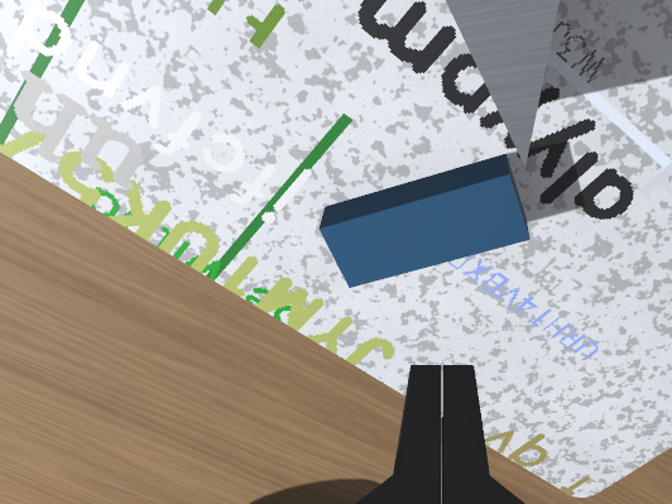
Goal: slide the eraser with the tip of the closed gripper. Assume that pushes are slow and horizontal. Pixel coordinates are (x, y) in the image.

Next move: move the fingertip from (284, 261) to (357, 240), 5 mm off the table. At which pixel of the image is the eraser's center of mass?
(425, 222)

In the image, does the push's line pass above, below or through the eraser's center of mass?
Through it

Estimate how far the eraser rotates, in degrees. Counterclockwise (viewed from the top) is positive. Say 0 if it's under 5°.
0
